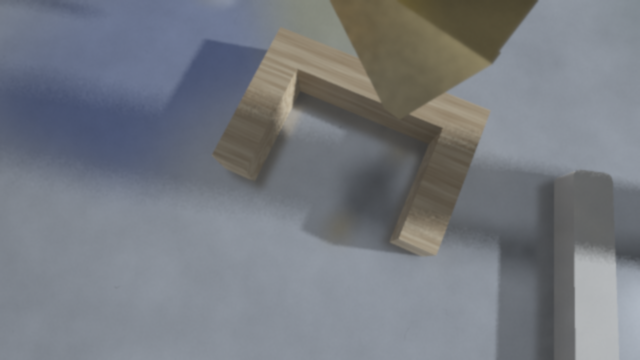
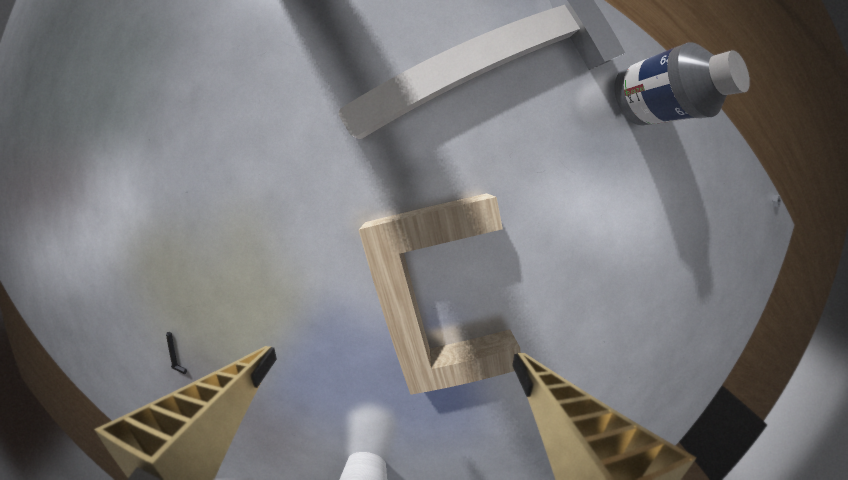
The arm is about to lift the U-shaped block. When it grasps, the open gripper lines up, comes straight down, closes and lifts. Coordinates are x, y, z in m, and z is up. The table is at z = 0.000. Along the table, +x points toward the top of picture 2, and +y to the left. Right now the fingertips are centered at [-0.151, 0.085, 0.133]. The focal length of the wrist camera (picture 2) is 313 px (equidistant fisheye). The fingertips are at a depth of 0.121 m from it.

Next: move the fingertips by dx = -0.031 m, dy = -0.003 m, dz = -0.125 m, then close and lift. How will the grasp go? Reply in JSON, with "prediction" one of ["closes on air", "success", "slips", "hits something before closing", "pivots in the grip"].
{"prediction": "success"}

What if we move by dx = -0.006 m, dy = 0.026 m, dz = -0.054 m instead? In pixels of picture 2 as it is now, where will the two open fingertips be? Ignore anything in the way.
[274, 311] and [441, 318]

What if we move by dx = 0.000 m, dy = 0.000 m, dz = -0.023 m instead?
[293, 329] and [500, 333]

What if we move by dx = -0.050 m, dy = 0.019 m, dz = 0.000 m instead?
[265, 425] and [461, 439]

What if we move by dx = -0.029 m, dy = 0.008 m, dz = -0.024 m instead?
[290, 372] and [479, 379]
